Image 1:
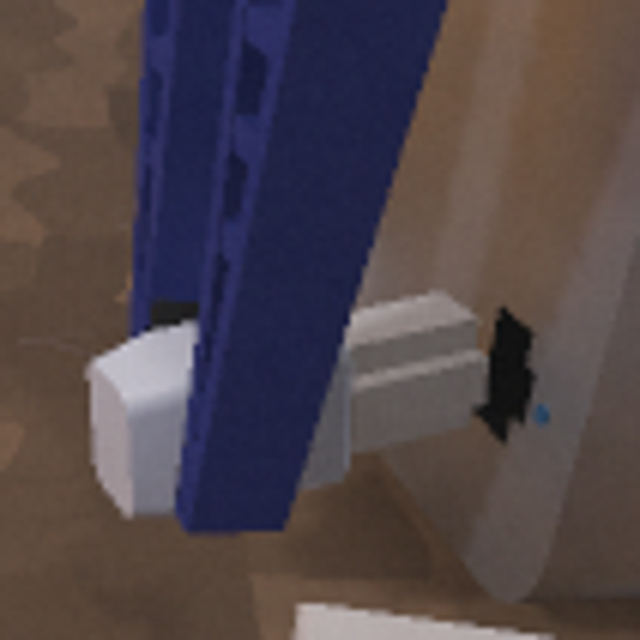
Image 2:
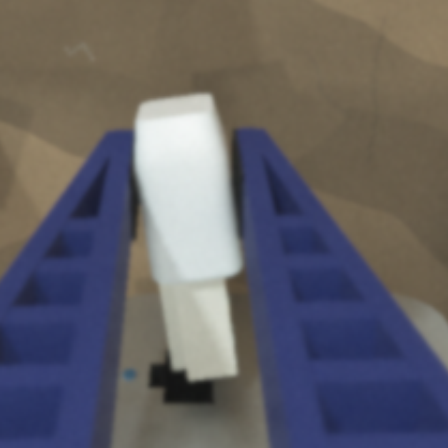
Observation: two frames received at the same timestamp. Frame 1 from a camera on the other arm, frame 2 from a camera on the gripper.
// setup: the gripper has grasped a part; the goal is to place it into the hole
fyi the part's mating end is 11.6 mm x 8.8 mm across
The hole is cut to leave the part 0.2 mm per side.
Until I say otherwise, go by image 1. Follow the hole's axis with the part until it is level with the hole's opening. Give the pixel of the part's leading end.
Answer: [488, 357]
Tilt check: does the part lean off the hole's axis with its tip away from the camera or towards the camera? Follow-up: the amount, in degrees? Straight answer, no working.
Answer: Away, 3°
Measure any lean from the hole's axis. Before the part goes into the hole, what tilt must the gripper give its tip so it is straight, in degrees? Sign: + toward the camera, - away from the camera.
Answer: +3°
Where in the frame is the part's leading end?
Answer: [458, 357]
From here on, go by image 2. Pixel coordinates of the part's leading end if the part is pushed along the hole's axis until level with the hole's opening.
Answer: [211, 376]
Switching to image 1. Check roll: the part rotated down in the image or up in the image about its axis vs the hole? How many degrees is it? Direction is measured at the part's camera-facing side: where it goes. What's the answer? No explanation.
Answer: Up, 1°
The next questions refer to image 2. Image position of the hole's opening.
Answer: [188, 375]
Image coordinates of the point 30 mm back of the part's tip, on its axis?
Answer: [182, 155]
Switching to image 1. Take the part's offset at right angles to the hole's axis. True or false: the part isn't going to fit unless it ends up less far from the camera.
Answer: True
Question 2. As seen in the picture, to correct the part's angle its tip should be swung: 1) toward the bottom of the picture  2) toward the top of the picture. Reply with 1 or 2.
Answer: 1
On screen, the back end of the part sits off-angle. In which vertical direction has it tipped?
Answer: Down
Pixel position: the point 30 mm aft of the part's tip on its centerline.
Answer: [177, 424]
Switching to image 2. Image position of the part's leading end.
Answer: [211, 357]
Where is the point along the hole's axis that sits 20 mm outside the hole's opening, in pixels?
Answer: [186, 255]
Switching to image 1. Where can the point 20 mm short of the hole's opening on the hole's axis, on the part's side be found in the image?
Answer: [312, 375]
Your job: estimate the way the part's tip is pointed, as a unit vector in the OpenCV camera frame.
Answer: [0.91, -0.22, 0.35]
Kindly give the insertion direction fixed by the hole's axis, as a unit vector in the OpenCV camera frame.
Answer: [0.94, -0.02, 0.33]
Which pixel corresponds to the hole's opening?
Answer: [503, 374]
